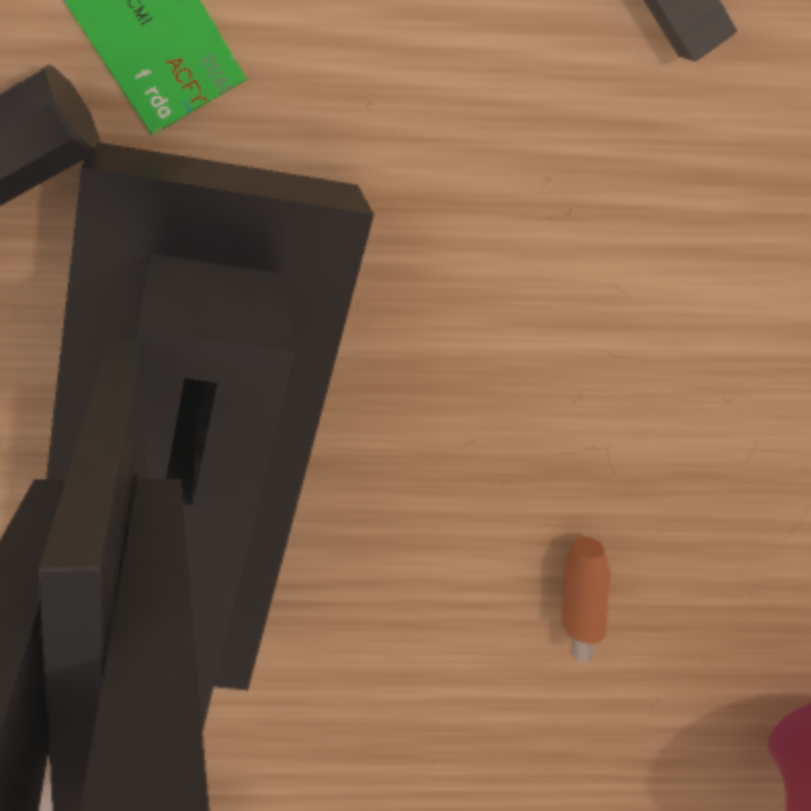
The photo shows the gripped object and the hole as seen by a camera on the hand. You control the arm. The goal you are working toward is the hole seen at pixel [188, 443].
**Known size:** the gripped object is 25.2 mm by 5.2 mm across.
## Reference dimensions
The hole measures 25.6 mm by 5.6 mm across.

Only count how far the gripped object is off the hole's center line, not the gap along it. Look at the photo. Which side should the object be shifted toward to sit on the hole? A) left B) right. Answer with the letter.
B
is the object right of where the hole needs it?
no
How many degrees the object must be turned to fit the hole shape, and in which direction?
10° clockwise
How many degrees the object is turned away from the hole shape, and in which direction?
10° counterclockwise
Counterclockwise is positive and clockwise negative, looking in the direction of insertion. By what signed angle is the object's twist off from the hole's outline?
+10°
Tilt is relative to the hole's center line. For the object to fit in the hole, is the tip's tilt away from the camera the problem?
Yes
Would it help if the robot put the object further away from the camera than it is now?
Yes
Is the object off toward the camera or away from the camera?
toward the camera
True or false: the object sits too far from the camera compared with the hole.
False
